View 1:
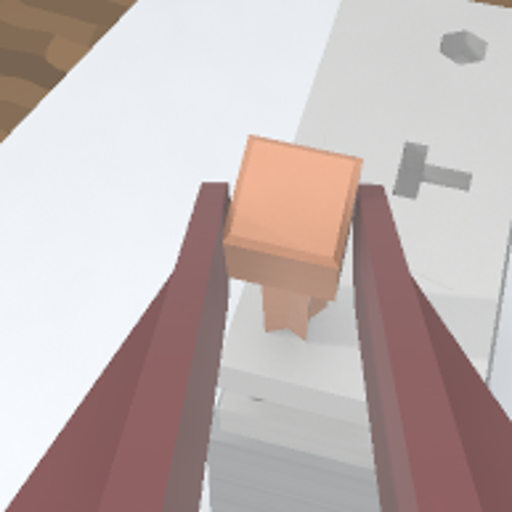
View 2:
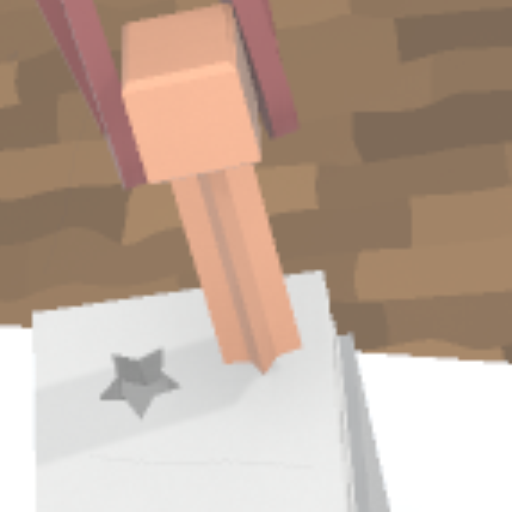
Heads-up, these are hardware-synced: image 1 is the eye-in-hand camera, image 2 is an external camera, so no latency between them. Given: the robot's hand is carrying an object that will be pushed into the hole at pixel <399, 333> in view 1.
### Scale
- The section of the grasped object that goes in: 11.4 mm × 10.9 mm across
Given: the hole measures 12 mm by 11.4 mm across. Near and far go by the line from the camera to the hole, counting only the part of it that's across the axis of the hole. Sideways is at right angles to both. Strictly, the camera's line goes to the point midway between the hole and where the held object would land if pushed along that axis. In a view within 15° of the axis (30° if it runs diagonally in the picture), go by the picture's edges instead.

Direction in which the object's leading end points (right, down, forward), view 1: [0.03, 0.45, 0.89]
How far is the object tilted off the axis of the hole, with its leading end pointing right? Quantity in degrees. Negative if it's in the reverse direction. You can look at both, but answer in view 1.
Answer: -1
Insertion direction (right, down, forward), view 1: [0.00, 0.70, 0.72]
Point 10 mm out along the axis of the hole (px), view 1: x=404, y=300
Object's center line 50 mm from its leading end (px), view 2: x=185, y=72
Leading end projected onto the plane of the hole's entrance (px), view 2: x=264, y=353
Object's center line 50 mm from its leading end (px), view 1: x=292, y=210
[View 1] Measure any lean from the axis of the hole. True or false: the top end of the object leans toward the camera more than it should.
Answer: True
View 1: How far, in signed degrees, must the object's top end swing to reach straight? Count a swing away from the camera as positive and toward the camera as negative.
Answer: +18°
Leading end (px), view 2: x=262, y=346
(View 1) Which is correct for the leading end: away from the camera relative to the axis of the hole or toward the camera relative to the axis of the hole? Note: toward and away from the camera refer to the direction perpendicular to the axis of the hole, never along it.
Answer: Away
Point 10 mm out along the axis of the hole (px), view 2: x=127, y=346
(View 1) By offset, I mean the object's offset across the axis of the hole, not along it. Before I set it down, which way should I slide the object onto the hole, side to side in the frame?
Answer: Right
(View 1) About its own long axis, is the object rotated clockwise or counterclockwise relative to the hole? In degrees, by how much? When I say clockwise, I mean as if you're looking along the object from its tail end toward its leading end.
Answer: Counterclockwise, 2 degrees
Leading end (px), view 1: x=291, y=309
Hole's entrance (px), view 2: x=139, y=381
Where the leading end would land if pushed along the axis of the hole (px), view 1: x=291, y=315
